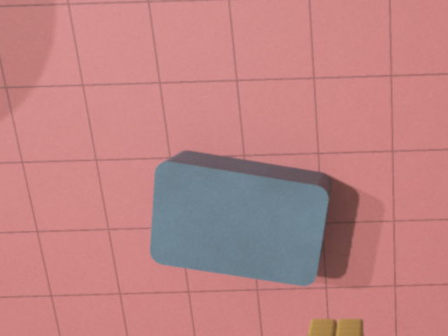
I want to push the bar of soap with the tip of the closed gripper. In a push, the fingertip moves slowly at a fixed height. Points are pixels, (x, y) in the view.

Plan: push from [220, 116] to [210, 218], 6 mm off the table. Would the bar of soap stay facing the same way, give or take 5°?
No
